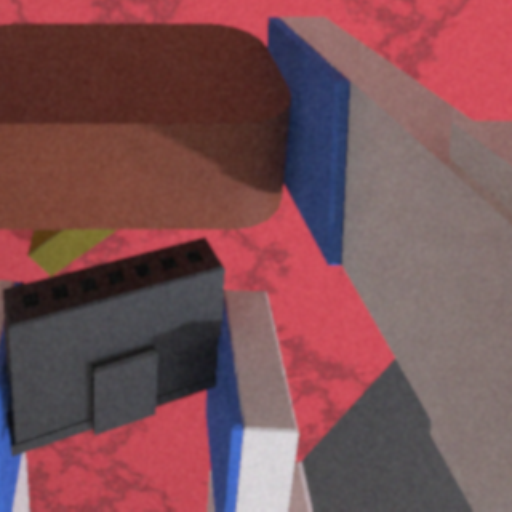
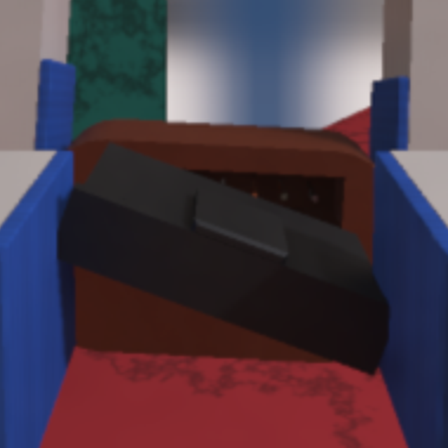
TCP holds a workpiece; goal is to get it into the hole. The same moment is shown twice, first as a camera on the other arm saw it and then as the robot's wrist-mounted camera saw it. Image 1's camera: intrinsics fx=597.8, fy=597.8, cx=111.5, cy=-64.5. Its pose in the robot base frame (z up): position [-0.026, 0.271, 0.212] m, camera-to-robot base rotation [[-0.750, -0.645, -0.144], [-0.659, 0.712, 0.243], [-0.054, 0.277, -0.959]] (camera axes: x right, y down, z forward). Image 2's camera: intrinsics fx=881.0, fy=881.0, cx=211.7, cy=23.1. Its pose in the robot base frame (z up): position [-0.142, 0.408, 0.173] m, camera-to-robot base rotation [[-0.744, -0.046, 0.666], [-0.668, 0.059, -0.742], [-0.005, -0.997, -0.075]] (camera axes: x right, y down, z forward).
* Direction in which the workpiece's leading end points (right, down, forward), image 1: [0.00, -0.96, -0.28]
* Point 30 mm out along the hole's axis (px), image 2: (225, 273)
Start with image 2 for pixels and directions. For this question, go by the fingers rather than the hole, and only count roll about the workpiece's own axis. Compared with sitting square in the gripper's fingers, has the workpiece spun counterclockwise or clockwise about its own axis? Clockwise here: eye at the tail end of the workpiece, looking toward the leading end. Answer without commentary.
Clockwise
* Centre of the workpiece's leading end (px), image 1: (115, 277)
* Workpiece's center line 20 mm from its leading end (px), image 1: (115, 379)
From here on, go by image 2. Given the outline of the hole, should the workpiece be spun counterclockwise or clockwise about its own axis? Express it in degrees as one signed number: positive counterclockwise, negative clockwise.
18
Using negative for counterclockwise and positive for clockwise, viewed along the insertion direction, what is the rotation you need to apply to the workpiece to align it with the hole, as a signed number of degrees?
-18°
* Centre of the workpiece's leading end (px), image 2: (223, 212)
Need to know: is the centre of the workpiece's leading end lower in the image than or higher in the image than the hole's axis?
Higher
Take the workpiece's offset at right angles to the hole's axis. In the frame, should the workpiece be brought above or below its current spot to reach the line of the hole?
Below
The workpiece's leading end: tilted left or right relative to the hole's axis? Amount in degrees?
0 degrees
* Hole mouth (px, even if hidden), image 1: (117, 192)
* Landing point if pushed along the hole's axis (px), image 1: (116, 200)
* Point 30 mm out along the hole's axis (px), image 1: (117, 353)
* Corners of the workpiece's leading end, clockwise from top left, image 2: (110, 141), (356, 233), (336, 283), (91, 191)
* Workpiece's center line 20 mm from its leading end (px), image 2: (224, 270)
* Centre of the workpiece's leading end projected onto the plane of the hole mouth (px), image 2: (223, 184)
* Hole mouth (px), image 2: (224, 196)
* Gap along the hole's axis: 13.4 mm
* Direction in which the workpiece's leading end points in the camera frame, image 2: [0.01, -0.08, 1.00]
